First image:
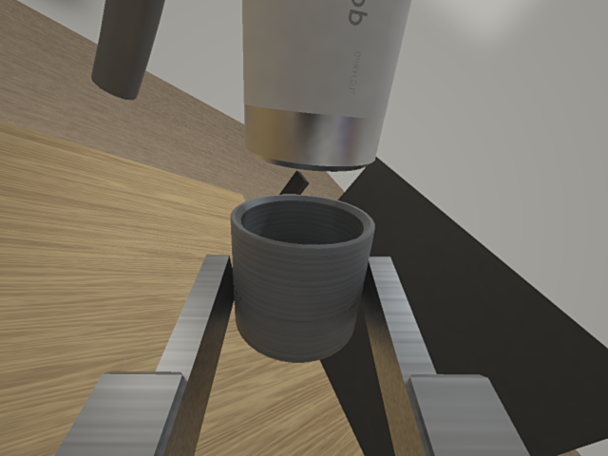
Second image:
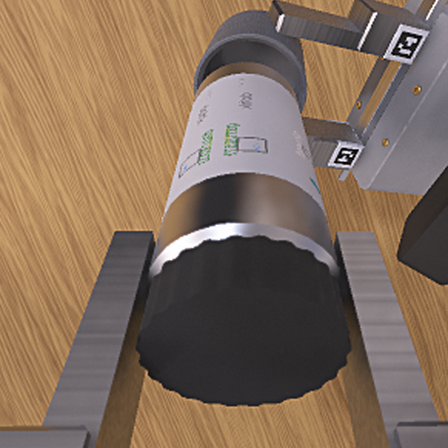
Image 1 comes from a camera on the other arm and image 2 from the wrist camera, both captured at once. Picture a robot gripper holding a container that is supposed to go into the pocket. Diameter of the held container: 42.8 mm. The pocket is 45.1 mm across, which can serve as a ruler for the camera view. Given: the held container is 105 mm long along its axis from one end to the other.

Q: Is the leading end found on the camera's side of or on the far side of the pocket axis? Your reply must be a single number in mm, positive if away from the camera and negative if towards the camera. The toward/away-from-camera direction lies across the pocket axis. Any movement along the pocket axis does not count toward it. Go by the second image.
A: -0.7
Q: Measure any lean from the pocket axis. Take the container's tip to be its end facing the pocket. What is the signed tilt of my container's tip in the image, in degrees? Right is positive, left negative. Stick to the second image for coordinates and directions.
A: -5°
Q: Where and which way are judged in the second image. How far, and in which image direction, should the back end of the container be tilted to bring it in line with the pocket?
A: 5° to the left
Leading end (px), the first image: (309,155)
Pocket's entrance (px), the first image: (303,213)
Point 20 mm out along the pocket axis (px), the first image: (307,158)
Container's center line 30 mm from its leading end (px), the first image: (320,47)
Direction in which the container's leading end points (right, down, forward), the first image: [-0.09, 0.89, 0.46]
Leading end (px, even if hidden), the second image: (245,111)
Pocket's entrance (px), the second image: (249,92)
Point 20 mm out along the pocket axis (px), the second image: (246,111)
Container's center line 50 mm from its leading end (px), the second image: (245,183)
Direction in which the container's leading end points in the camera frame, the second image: [-0.02, -0.57, 0.82]
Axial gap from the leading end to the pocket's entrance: 21.0 mm
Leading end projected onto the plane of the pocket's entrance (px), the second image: (249,90)
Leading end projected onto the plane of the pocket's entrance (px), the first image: (304,213)
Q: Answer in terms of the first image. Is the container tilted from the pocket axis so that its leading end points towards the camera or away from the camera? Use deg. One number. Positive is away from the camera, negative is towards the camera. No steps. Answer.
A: 5
